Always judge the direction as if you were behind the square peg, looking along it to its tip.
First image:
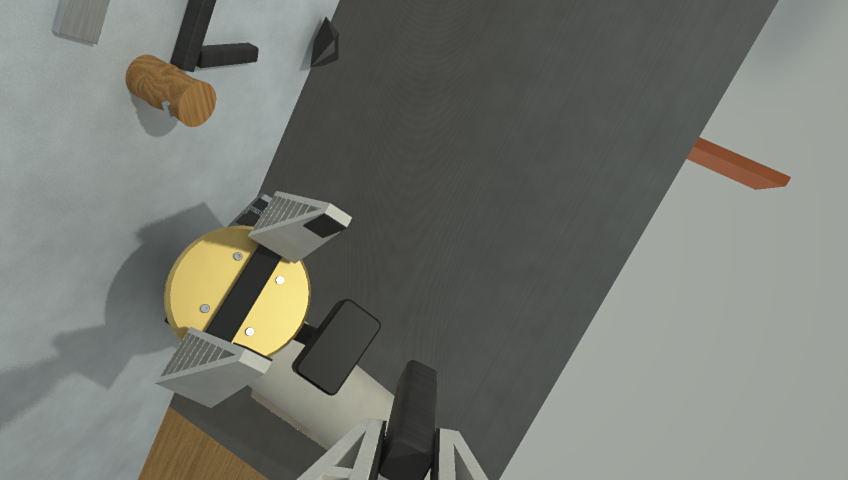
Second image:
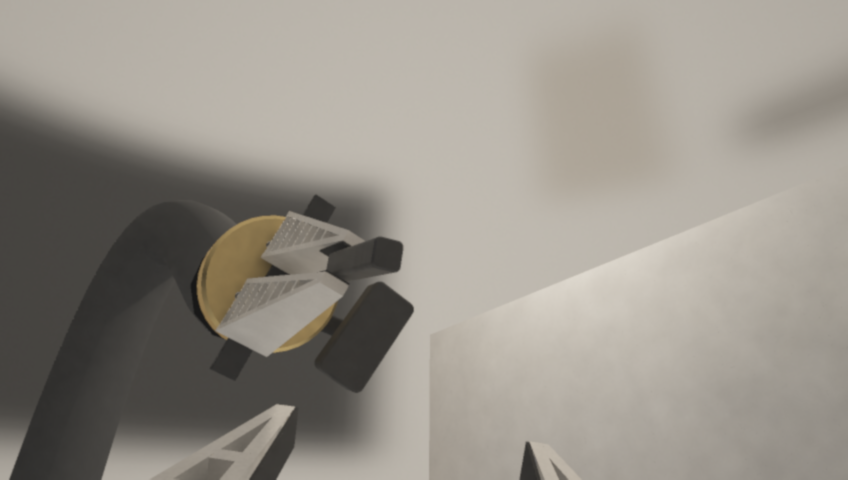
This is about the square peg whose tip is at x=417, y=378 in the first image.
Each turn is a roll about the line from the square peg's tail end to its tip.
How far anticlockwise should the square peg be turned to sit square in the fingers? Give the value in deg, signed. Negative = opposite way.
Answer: 19
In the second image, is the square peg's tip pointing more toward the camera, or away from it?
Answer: toward
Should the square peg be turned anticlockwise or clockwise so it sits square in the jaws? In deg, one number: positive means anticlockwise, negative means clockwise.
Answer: 19
